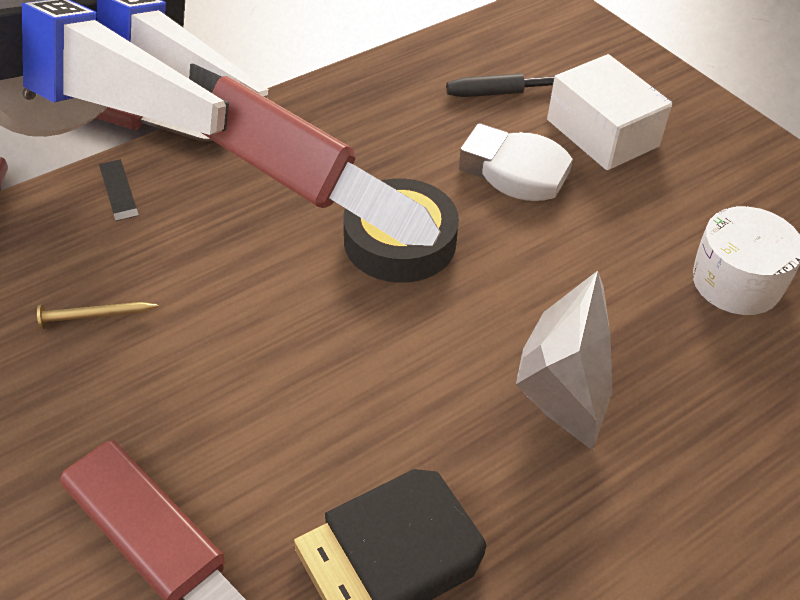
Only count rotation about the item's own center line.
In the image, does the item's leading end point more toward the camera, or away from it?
toward
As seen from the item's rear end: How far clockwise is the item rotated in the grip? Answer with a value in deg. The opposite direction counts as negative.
-25.4
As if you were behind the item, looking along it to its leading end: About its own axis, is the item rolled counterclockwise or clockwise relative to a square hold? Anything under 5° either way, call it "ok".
counterclockwise
